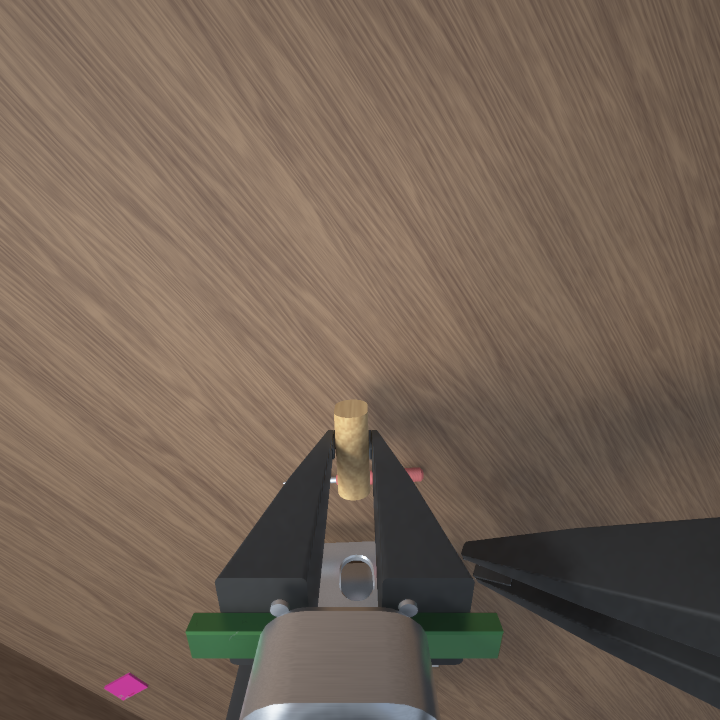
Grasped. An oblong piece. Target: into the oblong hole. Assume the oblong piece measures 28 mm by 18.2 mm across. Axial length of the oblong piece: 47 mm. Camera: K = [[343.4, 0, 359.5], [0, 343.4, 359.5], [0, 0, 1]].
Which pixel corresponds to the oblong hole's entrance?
[356, 576]
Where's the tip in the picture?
[354, 485]
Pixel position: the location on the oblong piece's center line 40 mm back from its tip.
[351, 420]
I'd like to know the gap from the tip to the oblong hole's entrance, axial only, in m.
0.076 m
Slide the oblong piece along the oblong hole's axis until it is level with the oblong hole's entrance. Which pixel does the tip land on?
[355, 581]
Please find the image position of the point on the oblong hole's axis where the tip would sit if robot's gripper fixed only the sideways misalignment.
[356, 481]
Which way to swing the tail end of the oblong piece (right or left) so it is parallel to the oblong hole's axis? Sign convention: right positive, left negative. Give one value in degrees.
2
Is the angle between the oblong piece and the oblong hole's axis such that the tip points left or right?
Right
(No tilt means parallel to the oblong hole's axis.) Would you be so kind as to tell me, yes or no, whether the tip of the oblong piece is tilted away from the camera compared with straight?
No
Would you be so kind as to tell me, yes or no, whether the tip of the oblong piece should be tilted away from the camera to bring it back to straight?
Yes
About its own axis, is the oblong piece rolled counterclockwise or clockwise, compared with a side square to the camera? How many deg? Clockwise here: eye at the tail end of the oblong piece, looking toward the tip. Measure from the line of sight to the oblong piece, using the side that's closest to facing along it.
Clockwise, 2°
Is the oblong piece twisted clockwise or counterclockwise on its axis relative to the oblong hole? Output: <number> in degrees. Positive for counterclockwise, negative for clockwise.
-3
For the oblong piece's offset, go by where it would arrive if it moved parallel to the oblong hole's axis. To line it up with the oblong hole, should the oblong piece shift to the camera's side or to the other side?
the other side
